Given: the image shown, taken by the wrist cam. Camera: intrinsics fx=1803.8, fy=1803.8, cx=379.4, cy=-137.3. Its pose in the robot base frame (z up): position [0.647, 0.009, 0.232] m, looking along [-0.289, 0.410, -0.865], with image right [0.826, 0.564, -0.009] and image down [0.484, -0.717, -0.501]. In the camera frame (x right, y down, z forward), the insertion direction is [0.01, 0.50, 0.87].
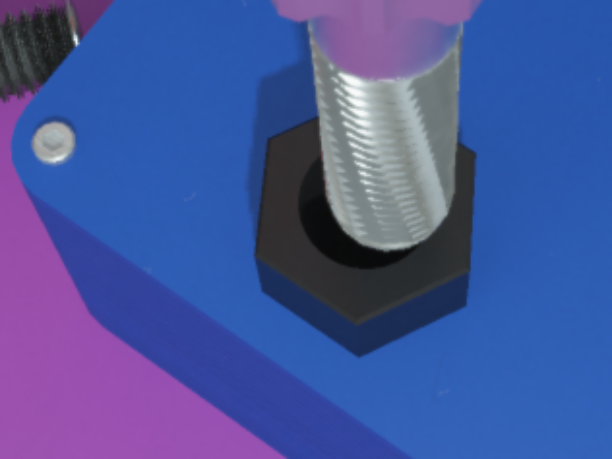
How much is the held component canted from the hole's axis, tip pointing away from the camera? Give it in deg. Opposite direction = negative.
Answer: 0
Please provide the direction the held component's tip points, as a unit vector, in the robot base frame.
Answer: [0.00, 0.00, -1.00]
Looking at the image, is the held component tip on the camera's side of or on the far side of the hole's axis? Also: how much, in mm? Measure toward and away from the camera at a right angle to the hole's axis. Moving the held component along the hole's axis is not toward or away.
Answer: camera's side, 2.1 mm
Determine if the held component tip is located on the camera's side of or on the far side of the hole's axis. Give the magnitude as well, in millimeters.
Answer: camera's side, 2.1 mm
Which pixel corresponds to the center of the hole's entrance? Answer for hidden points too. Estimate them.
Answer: (366, 202)
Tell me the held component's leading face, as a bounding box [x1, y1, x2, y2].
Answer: [328, 132, 451, 250]
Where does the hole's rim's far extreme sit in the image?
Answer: (365, 137)
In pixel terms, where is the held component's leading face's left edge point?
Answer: (328, 192)
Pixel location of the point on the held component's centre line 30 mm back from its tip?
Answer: (386, 60)
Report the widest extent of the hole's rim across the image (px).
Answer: 137 px
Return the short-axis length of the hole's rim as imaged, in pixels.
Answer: 131 px
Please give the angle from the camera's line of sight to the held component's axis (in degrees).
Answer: 20 degrees
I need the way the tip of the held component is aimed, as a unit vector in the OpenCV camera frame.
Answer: [0.01, 0.50, 0.87]
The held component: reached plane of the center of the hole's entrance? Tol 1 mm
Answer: no
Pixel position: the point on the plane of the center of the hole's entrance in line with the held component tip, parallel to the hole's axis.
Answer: (390, 221)
